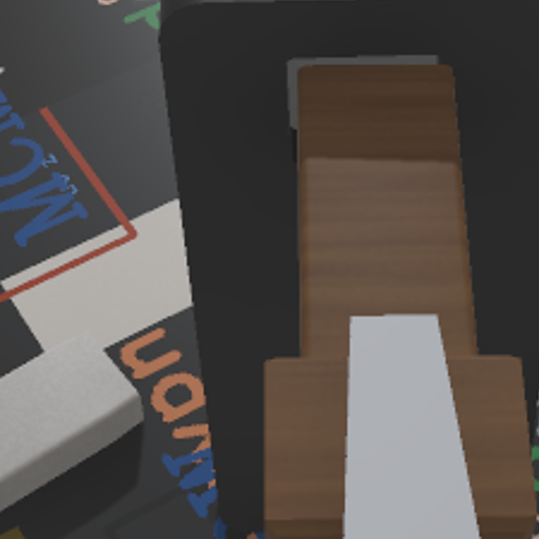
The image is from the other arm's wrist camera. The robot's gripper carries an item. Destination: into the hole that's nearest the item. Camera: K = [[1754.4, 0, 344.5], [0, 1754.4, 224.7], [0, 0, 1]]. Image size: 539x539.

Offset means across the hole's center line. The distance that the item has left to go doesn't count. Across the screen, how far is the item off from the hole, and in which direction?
1 mm to the right
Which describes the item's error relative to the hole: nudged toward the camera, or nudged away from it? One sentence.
It's nudged toward the camera.
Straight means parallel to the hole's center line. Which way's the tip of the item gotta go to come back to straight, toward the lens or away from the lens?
Away
